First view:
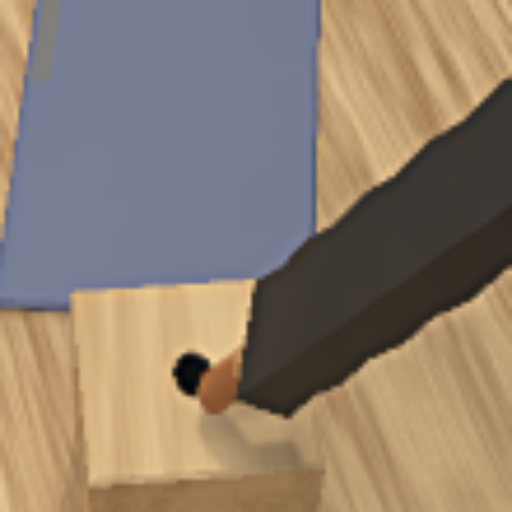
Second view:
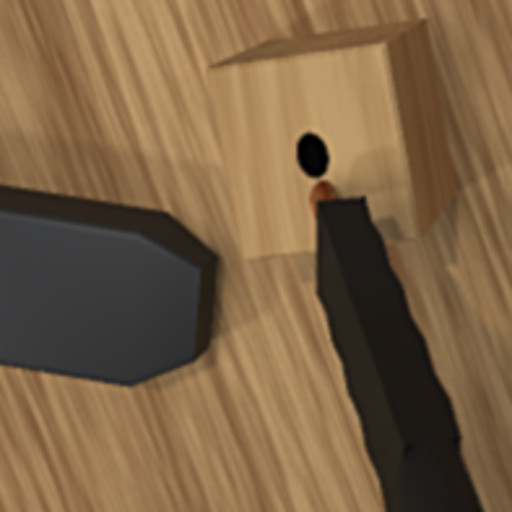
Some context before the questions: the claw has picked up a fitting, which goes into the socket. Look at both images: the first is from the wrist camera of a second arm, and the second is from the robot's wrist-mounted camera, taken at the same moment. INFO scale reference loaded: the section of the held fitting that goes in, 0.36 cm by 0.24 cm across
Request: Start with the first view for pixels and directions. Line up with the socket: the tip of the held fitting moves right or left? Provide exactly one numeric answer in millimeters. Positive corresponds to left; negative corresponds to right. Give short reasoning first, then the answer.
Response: Tip at (213, 392), socket at (193, 374)
Gap along the axis ≈ 2.2 mm
Pushed straight in, it lands at (212, 411)
Its miss has a component of 20.8 px right
Scale that way ≈ 13.91 px/mm
Offset = 20.8 / 13.91 = 1.5 mm
Final answer: 1.5

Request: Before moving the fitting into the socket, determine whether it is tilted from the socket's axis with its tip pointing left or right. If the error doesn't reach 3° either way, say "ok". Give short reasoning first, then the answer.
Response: Tip at (213, 392)
30 mm back along its center line: (451, 218)
If it were straight, that would be at (238, 71)
The difference has a component of 221.8 px right
At about 17.72 px/mm, that's 221.8 / 17.72 = 12.5 mm
Its back end leans asin(12.5 / 30) = 25° that way, so its tip points left
Final answer: left

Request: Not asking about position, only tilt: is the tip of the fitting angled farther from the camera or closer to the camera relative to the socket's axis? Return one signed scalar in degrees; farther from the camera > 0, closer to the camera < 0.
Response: 15

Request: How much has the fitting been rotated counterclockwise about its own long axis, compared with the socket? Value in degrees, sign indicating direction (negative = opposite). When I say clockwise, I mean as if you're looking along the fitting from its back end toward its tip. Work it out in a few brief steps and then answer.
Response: Across its tip, its midline runs from (198, 387) to (228, 397)
Matched to the socket, that would run from (198, 390) to (228, 394)
So it's rolled about 12° clockwise
Final answer: -12

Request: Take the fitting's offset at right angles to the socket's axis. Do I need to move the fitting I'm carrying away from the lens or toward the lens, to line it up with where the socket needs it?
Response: I need to move it away from the lens.

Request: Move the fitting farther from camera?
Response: Yes

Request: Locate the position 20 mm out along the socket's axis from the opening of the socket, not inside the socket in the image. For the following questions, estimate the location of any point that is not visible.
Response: (206, 180)

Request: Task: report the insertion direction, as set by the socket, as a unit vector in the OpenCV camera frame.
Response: [0.03, 0.54, 0.84]

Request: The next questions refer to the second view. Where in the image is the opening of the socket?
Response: (312, 155)

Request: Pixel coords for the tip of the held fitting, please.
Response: (323, 197)

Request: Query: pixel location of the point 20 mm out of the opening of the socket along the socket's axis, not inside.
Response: (236, 215)

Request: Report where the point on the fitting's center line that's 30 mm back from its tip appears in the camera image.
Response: (396, 398)

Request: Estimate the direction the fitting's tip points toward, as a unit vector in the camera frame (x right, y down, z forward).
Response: [-0.33, -0.43, 0.84]

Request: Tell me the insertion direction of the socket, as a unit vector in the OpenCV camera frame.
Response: [0.09, -0.21, 0.97]

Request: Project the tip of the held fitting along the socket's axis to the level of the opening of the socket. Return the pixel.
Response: (330, 191)
